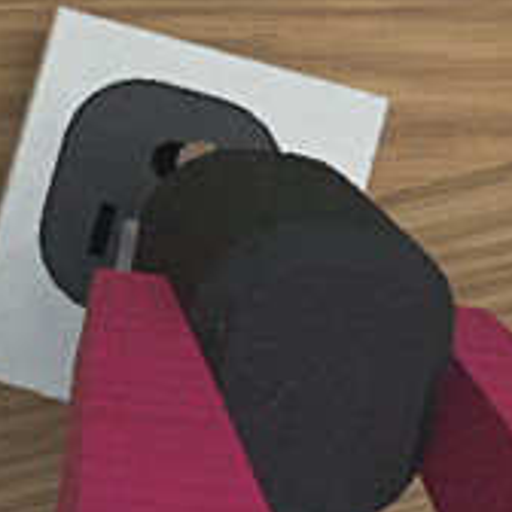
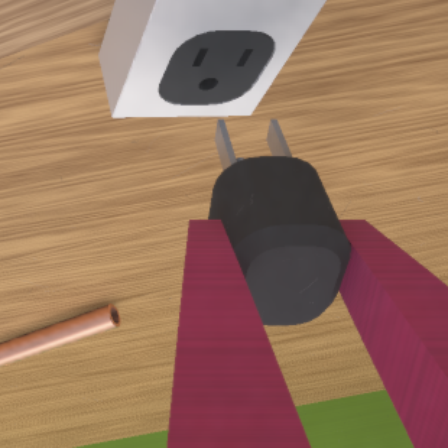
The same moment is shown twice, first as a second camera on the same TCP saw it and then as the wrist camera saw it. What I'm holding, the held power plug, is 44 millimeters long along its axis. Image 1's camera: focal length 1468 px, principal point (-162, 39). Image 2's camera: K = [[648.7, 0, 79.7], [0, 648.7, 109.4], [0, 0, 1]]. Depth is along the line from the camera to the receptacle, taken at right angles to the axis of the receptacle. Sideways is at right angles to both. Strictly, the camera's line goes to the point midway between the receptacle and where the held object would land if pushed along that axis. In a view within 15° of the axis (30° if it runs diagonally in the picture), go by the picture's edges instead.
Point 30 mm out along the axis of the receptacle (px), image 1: (196, 209)
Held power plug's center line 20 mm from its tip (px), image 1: (238, 280)
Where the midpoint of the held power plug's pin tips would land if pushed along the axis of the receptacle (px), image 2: (215, 70)
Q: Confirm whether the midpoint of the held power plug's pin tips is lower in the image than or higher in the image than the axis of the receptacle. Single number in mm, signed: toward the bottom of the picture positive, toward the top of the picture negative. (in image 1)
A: 0
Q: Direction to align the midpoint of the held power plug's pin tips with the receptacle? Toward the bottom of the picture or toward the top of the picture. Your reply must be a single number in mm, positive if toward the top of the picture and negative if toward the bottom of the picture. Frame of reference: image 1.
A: 0
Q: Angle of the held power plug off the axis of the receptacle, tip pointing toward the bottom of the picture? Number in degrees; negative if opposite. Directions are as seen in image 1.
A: -20
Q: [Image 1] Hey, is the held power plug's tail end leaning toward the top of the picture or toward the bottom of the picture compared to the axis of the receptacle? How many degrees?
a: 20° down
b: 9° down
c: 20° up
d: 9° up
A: a
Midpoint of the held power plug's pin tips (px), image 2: (241, 145)
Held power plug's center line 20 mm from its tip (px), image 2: (260, 201)
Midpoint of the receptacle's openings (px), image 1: (161, 205)
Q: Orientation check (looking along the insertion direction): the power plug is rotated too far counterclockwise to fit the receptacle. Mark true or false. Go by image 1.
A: True
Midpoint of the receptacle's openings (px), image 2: (215, 70)
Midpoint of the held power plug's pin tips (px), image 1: (188, 209)
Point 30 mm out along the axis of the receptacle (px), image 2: (248, 165)
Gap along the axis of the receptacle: 24 mm
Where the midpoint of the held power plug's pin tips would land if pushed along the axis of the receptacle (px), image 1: (160, 206)
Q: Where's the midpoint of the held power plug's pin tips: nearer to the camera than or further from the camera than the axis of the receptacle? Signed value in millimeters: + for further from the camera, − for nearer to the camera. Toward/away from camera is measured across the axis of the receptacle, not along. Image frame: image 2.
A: 0
